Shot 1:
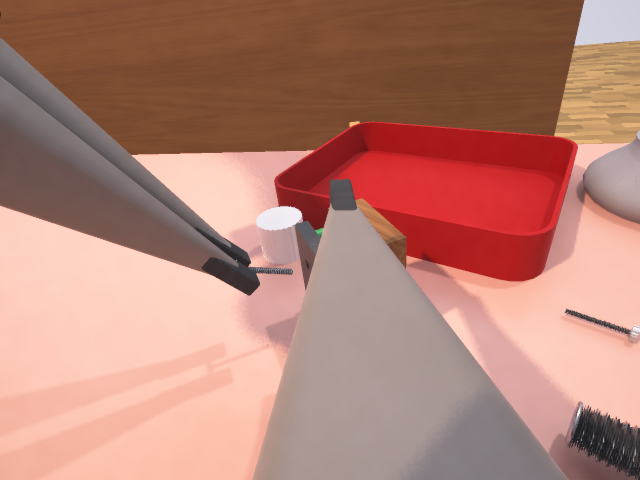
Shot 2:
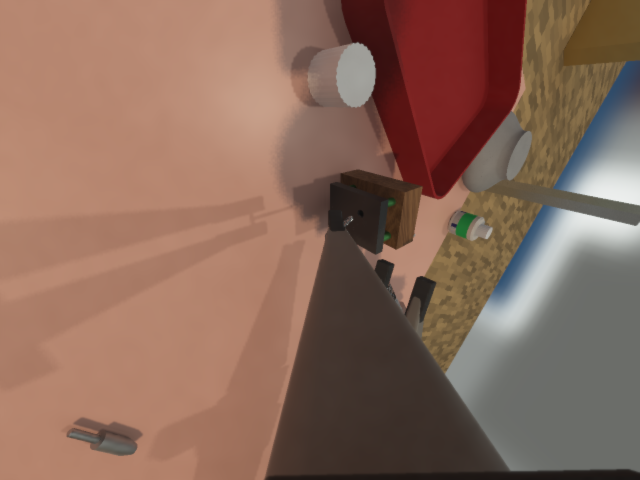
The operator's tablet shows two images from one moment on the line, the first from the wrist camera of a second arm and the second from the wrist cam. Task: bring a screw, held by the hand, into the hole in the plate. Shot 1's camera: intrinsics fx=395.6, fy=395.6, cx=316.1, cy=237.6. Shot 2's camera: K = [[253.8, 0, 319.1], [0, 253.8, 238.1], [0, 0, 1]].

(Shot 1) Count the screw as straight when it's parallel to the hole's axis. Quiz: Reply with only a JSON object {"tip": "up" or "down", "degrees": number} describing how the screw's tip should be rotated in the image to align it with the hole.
{"tip": "up", "degrees": 19}
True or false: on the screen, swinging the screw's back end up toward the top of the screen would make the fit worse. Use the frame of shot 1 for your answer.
True
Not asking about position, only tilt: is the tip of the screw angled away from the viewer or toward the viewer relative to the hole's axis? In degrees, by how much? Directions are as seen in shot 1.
16° away
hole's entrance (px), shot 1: (307, 264)
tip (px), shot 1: (291, 271)
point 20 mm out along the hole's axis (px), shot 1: (264, 278)
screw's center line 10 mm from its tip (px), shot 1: (270, 270)
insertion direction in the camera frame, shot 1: [0.93, -0.28, 0.24]
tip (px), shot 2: (350, 218)
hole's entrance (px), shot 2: (360, 213)
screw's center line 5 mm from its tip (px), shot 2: (347, 221)
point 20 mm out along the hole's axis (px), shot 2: (335, 222)
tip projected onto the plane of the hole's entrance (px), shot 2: (359, 214)
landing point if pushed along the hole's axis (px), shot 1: (308, 266)
